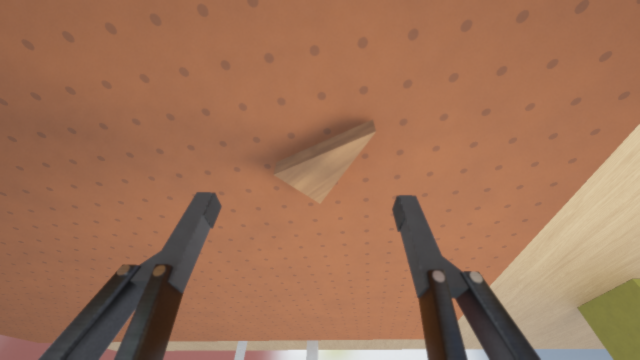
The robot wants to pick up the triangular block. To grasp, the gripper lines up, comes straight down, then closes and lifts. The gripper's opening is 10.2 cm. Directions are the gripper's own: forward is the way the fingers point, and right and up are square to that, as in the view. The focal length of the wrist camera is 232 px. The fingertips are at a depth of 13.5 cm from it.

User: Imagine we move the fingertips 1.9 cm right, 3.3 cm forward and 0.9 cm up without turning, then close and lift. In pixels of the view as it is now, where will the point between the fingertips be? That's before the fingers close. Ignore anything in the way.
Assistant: (337, 153)

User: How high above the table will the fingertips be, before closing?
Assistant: 0.8 cm

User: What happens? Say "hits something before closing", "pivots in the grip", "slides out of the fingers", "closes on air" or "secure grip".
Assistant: secure grip
